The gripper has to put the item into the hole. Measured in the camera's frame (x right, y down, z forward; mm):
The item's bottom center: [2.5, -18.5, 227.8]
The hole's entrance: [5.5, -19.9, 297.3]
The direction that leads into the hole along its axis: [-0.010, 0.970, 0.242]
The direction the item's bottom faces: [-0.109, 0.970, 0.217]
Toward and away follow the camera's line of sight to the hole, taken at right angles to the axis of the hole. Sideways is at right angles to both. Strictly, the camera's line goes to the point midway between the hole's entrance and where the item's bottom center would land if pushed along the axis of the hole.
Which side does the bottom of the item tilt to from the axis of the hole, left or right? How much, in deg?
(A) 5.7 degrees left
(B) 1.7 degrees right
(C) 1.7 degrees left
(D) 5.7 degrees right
A
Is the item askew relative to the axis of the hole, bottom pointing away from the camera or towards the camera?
Towards
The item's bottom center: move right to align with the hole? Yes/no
Yes
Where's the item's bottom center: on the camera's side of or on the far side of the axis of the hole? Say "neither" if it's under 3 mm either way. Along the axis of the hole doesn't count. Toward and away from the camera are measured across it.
Camera's side
